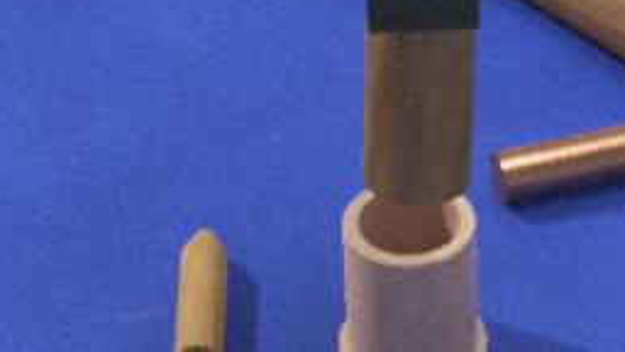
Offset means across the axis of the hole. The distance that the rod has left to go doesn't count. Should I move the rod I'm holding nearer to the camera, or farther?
I should move it farther.
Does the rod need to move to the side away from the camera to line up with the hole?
Yes
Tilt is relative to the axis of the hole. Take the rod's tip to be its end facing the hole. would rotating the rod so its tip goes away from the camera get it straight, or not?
yes
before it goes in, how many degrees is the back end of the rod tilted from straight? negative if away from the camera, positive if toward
-9°
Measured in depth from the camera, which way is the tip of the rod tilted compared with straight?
Toward the camera
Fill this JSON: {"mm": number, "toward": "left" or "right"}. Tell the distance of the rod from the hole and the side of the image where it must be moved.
{"mm": 2, "toward": "left"}
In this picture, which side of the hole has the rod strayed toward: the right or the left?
It has strayed toward the right.
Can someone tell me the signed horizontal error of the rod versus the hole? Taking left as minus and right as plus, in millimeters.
+2 mm
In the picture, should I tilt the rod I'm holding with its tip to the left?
No
